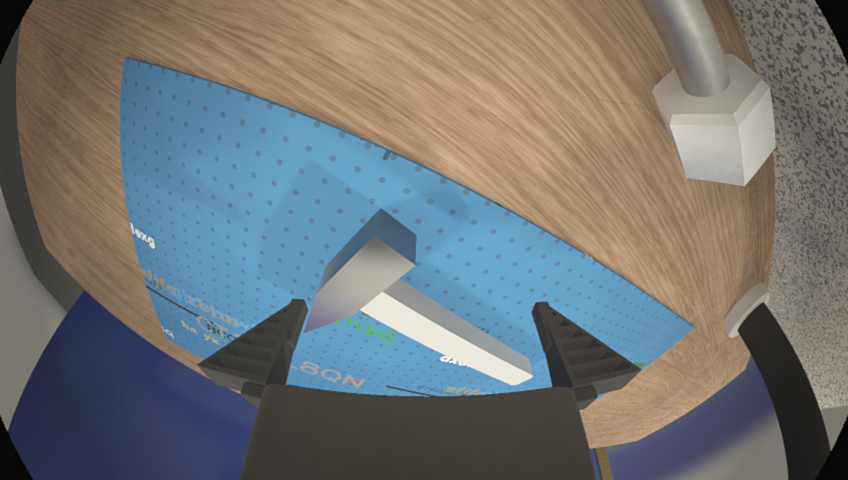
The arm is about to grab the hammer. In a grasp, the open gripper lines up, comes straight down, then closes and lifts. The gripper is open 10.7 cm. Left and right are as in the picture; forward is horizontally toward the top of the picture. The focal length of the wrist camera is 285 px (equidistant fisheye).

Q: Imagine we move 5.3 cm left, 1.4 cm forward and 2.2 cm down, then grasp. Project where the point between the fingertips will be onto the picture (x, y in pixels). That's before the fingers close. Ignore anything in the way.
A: (314, 254)

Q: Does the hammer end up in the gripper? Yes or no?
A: Yes

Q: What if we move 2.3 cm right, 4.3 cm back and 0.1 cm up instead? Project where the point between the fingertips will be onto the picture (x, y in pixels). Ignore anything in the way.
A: (460, 357)
